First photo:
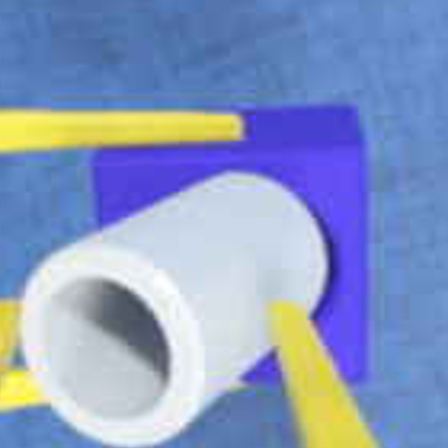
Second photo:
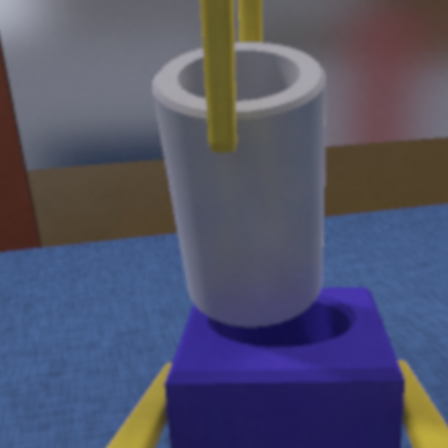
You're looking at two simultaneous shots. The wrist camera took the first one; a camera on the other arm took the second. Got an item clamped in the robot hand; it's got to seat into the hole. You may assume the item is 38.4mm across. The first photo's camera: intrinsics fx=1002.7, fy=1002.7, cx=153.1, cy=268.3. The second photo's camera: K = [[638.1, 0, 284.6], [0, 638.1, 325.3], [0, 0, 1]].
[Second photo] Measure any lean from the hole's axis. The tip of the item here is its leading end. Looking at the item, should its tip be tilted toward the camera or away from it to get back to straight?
toward

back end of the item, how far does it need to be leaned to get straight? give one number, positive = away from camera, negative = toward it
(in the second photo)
+22°
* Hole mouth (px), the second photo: (282, 316)
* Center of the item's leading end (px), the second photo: (255, 279)
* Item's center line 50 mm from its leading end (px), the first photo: (130, 332)
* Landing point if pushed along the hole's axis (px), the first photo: (247, 241)
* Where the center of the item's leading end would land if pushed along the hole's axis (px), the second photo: (256, 317)
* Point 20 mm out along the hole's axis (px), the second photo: (280, 250)

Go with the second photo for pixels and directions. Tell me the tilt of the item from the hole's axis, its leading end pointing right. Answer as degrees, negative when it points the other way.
2

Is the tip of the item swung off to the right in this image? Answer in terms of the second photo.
Yes.
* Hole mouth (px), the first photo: (251, 271)
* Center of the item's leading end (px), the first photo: (244, 257)
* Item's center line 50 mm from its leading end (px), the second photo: (242, 113)

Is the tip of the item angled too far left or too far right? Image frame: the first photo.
Too far right

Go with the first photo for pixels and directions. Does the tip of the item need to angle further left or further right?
Further left
